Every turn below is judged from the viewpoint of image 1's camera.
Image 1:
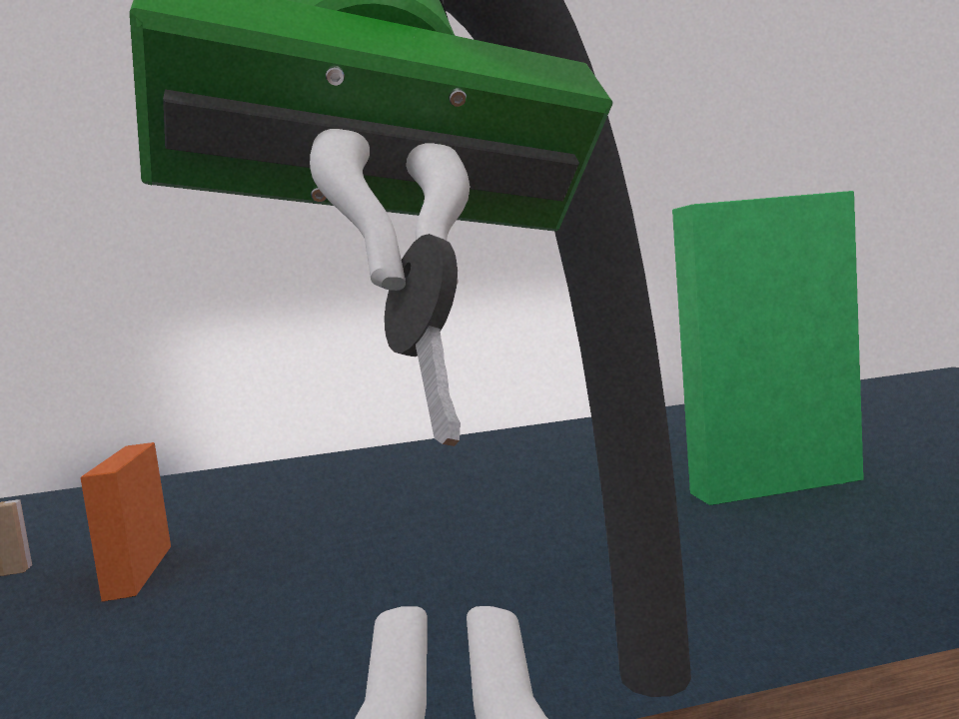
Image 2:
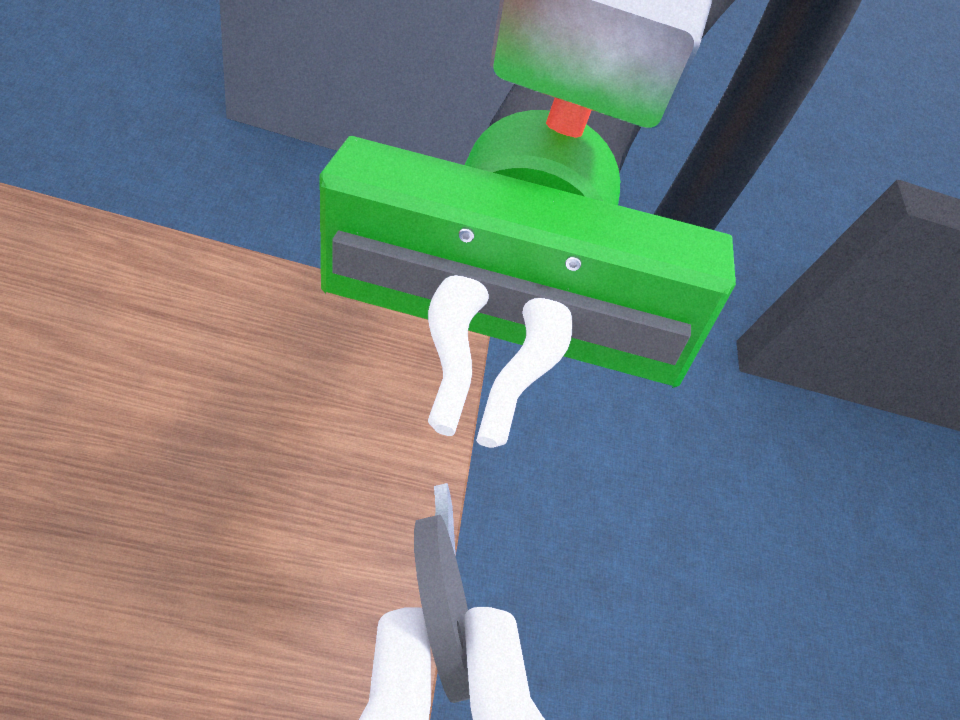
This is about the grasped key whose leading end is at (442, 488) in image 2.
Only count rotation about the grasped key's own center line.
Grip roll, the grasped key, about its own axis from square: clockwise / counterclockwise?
clockwise
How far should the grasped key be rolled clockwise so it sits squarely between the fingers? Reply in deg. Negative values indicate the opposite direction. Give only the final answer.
-15.7
